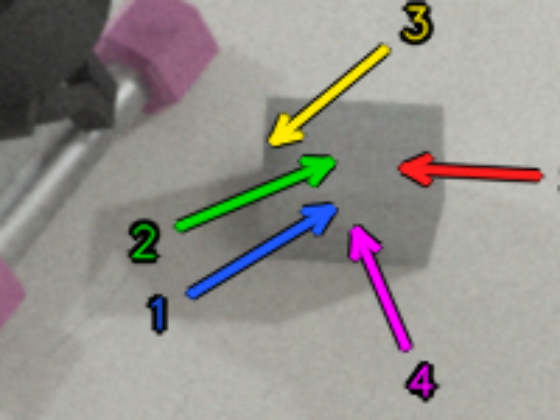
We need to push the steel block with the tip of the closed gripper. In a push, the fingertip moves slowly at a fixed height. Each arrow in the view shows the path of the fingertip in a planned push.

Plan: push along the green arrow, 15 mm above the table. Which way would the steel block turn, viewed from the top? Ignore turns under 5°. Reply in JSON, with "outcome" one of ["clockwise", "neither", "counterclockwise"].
{"outcome": "clockwise"}

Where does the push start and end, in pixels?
From (180, 226) to (329, 163)
